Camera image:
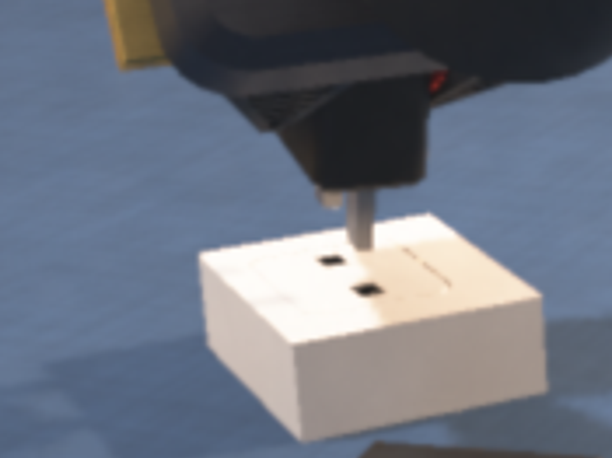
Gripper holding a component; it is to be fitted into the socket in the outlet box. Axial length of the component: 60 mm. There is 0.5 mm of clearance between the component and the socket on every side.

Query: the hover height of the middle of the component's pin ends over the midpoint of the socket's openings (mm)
11.2
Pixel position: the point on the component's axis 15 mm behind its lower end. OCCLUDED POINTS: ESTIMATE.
[345, 158]
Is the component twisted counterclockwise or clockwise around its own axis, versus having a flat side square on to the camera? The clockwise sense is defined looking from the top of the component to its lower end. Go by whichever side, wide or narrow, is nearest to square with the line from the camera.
counterclockwise
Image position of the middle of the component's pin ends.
[343, 224]
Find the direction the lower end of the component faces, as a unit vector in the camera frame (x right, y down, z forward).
[-0.11, 0.88, 0.47]
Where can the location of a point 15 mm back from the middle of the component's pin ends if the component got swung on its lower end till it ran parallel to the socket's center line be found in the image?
[337, 155]
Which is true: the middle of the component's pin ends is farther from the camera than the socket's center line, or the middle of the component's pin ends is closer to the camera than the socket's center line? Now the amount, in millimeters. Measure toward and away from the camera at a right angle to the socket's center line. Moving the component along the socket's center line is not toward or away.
Hard to tell from this view: somewhere between 4.0 mm closer and 7.0 mm farther. A closer look or another angle would help.
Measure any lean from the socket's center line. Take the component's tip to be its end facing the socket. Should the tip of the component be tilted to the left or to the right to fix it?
The tip should be tilted to the right.
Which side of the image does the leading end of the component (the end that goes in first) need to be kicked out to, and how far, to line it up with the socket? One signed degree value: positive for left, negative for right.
-6°
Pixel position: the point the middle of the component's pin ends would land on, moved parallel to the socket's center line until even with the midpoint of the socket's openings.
[348, 274]
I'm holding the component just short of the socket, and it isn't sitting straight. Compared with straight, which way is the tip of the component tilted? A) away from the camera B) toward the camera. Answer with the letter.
A
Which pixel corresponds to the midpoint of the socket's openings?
[349, 275]
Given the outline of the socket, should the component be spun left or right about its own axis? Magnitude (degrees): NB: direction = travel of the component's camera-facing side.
2° right
